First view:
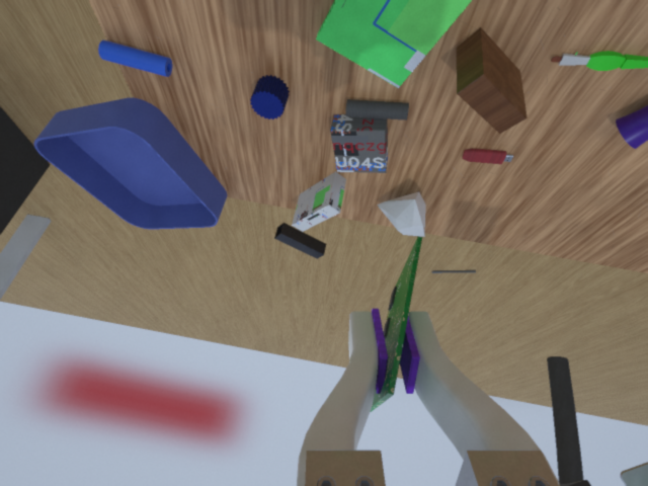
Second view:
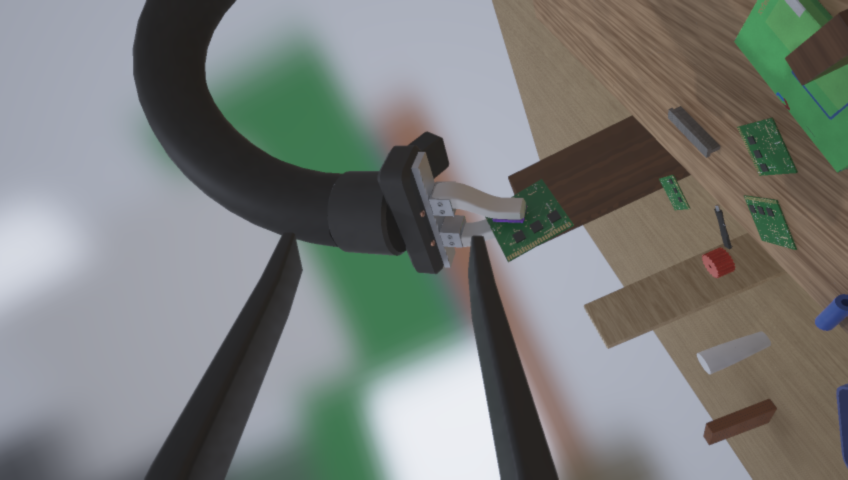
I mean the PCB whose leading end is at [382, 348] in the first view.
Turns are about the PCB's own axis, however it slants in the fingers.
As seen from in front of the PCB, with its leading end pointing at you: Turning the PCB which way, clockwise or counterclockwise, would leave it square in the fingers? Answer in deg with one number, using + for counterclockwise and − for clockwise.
-16
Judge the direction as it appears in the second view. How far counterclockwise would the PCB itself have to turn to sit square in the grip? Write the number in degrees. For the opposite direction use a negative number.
-16
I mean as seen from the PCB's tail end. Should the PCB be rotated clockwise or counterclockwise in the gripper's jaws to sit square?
counterclockwise
